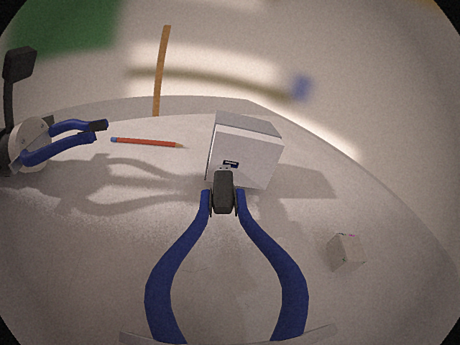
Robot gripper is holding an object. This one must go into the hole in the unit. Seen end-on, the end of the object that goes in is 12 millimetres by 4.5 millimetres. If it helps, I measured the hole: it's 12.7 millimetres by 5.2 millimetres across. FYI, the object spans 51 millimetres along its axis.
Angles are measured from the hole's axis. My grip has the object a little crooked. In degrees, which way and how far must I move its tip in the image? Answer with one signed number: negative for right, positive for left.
1.5°

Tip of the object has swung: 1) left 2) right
2

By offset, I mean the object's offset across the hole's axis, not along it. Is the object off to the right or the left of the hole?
It's off to the left.

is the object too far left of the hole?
yes

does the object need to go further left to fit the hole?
no

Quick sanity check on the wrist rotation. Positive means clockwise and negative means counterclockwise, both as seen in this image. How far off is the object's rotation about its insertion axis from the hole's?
-12.2°

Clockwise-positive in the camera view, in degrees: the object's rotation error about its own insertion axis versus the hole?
-12.2°

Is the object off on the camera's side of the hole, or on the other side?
the other side

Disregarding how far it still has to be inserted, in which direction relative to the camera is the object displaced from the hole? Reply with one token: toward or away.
away

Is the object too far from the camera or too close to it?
Too far from the camera, by 1.9 mm.
